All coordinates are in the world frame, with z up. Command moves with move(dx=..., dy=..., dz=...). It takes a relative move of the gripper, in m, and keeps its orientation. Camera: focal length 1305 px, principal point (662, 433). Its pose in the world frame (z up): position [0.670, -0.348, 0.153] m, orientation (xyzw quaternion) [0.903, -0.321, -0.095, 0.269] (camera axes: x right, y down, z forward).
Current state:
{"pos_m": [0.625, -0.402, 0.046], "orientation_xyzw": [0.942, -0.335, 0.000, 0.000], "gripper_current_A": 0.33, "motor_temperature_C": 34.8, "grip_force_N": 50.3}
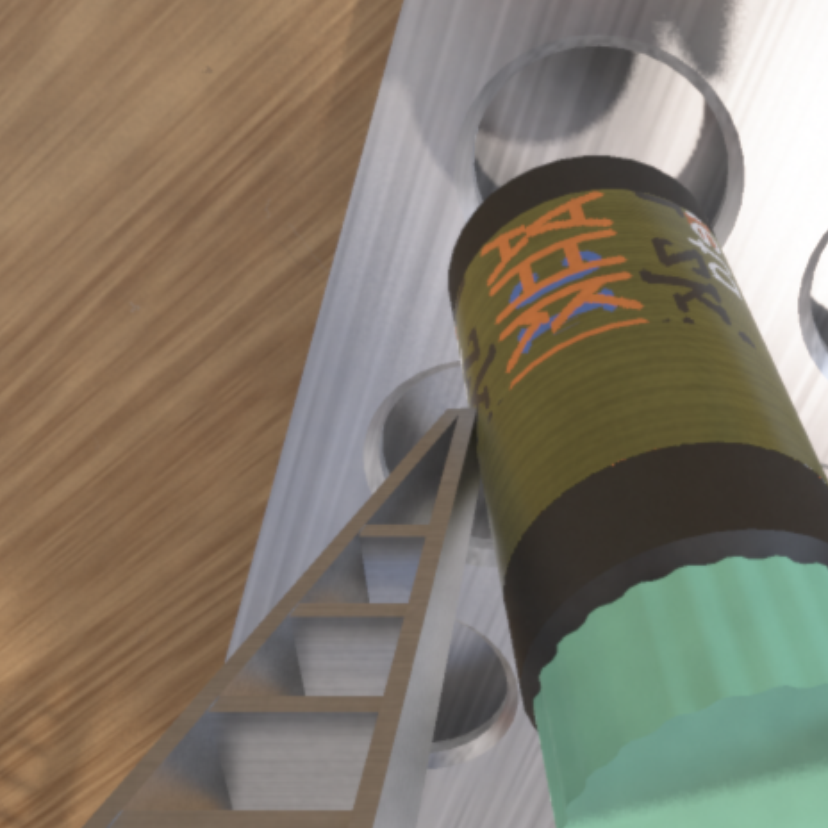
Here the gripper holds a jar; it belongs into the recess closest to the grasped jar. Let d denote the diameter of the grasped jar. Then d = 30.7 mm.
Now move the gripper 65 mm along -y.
move(dx=0.000, dy=-0.065, dz=0.000)
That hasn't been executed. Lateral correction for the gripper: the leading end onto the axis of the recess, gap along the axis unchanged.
move(dx=0.001, dy=0.000, dz=0.000)
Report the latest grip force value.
50.3 N
